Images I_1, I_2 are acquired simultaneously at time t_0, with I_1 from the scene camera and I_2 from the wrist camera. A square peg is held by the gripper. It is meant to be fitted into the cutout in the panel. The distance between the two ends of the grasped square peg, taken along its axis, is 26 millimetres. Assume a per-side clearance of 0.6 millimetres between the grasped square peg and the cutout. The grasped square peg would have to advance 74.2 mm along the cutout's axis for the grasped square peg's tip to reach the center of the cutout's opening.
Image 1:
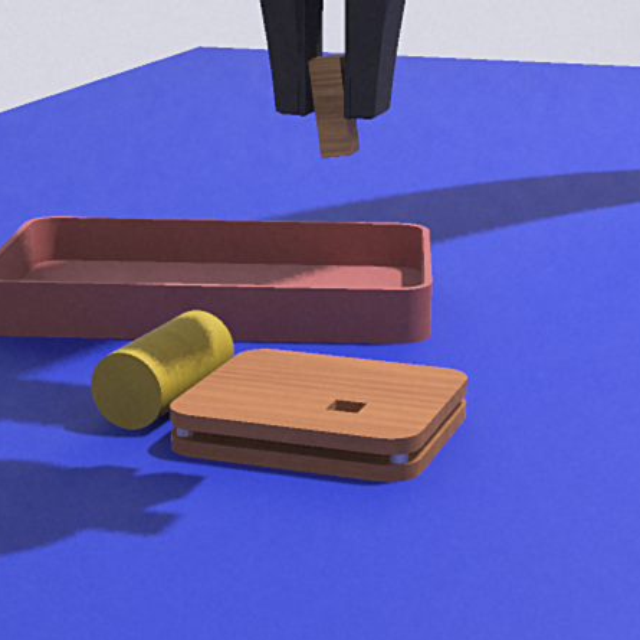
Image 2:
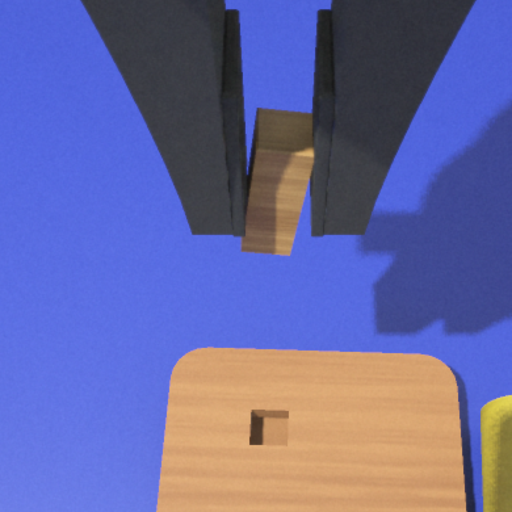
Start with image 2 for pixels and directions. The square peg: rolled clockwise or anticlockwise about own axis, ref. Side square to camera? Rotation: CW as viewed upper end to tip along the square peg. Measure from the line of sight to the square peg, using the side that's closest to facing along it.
anticlockwise
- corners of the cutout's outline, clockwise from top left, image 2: (251, 409), (288, 410), (287, 446), (249, 444)
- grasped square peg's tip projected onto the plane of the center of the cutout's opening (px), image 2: (269, 401)
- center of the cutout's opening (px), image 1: (346, 406)
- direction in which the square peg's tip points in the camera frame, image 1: [0.12, 0.92, 0.38]
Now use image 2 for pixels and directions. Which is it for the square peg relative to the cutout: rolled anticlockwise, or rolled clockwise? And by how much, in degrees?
anticlockwise, 2°
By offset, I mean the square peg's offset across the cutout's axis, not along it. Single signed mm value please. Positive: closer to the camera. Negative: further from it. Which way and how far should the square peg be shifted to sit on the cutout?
7.3
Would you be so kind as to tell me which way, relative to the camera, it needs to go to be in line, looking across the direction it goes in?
Toward the camera
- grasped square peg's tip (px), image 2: (265, 234)
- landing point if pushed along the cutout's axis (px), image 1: (339, 413)
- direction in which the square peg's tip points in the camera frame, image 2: [-0.13, 0.45, 0.89]
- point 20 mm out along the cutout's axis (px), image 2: (268, 396)
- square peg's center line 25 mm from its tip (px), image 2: (285, 133)
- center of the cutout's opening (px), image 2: (269, 427)
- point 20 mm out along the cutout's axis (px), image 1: (346, 340)
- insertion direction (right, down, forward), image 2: [0.00, 0.43, 0.90]
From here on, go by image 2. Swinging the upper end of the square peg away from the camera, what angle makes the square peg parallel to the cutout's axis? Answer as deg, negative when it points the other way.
-1
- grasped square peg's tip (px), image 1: (340, 154)
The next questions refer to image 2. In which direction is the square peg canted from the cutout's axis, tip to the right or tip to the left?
left
